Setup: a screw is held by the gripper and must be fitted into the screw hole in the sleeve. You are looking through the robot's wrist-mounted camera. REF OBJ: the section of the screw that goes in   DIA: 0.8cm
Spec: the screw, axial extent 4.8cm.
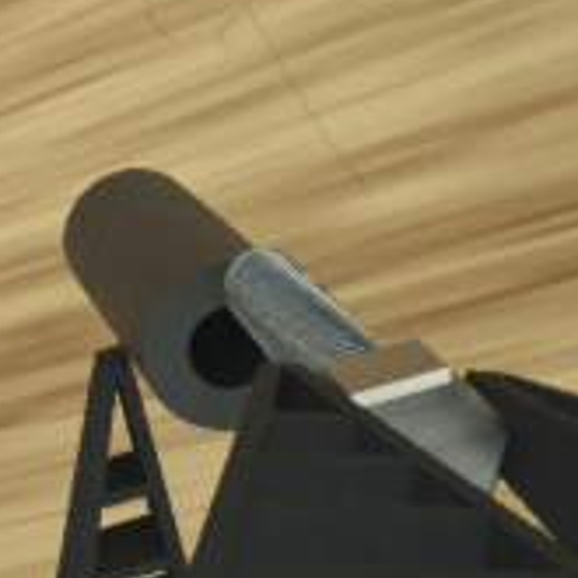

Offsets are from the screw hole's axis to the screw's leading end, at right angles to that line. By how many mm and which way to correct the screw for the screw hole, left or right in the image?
1.9 mm left

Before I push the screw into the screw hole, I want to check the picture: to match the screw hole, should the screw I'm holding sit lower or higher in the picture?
lower

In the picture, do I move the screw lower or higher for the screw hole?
Move it lower in the picture.

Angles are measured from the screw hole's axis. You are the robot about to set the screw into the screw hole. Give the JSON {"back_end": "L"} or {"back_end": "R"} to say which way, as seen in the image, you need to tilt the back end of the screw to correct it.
{"back_end": "R"}

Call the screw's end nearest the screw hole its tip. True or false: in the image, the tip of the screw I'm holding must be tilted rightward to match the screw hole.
False

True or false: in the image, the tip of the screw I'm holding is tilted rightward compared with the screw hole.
True
